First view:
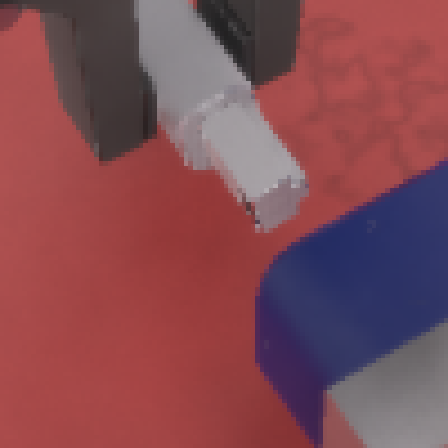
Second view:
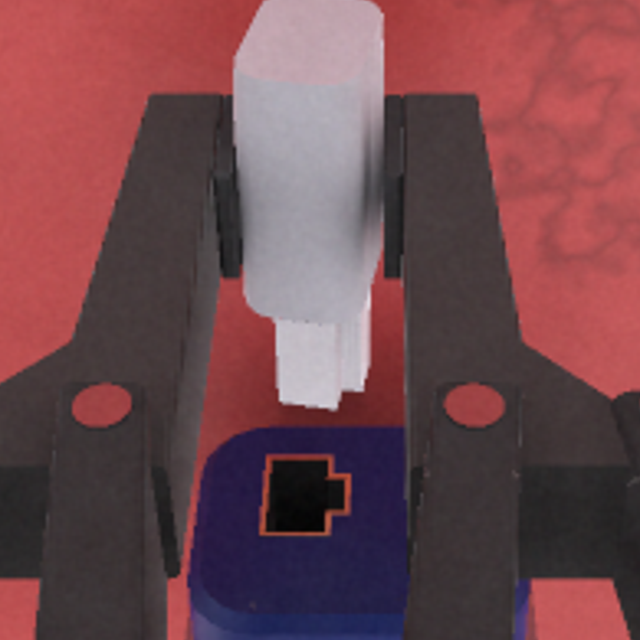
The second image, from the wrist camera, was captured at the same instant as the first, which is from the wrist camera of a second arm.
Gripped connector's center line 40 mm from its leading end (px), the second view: x=310, y=78
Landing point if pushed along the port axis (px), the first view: x=342, y=293
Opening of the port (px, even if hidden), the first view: x=325, y=292
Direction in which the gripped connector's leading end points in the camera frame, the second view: [-0.01, 0.80, 0.60]
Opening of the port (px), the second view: x=297, y=494
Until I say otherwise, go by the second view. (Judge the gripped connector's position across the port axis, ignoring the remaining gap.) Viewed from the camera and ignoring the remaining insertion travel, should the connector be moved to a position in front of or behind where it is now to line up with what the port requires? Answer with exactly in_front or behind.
in_front
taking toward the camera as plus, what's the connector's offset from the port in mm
-2.8 mm
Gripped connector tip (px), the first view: x=276, y=206
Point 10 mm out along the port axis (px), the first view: x=285, y=238
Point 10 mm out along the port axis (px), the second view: x=294, y=433
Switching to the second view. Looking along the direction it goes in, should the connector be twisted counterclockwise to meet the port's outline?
Yes.
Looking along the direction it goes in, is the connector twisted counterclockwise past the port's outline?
No.
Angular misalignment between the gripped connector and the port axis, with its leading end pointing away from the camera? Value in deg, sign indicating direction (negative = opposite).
2
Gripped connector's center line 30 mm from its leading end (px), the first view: x=171, y=59
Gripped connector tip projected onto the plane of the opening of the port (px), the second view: x=322, y=476
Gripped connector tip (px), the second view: x=318, y=372
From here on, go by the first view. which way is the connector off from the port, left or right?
right
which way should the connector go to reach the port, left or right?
left
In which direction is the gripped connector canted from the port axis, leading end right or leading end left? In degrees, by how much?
Left, 1°
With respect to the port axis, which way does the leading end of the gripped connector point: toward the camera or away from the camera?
Away
